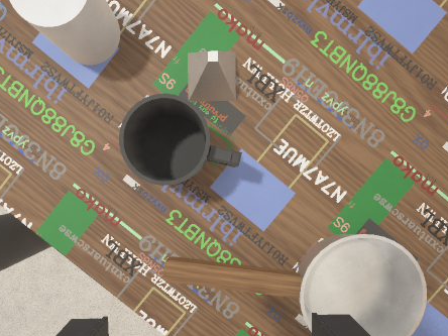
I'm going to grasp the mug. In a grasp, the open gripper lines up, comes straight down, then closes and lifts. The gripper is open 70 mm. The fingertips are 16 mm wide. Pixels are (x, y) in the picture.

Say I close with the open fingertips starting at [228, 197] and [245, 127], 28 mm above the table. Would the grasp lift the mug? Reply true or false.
true
